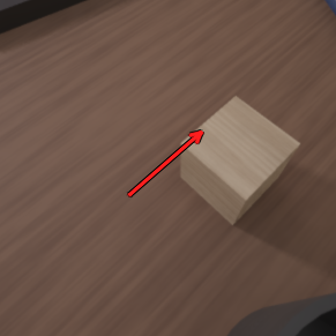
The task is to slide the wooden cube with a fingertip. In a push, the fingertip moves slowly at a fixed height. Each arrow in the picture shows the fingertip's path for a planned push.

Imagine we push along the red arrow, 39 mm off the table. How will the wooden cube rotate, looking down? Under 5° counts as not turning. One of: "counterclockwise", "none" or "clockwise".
clockwise
